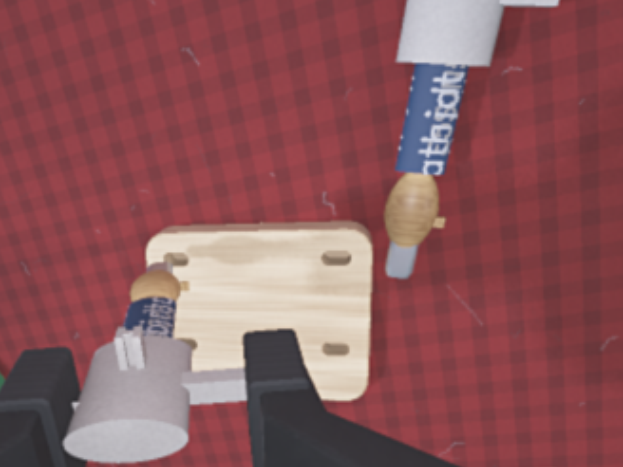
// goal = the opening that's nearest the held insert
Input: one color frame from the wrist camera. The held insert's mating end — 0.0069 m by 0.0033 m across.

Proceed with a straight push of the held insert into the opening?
No. Tilt the held insert's tail end 15° left and 2° up in the image, pivoting on its tip. Move the held insert 0.6 mm right and 1.6 mm down in the image. Then push it straight in.

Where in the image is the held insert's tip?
x=160, y=266

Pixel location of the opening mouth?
x=175, y=259

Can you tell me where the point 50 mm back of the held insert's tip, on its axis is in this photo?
x=142, y=356

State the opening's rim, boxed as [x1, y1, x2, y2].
[162, 252, 188, 267]

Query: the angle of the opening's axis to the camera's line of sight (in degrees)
25°

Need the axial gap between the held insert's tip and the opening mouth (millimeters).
11.5 mm
